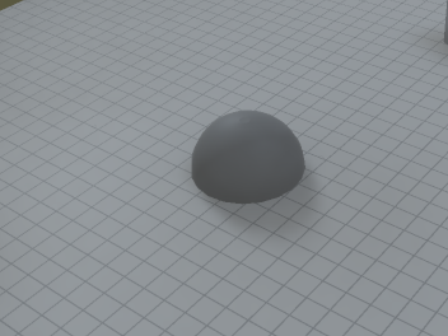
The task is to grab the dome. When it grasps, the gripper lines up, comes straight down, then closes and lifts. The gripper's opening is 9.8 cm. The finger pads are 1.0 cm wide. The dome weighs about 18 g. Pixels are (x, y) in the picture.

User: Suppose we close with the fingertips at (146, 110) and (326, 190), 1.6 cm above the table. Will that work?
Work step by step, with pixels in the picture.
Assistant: Way in: clear.
The fingers overlap it by 0.8 cm from their tips.
They meet a corner or a slope.
That's too steep for friction to hold.
Answer: No
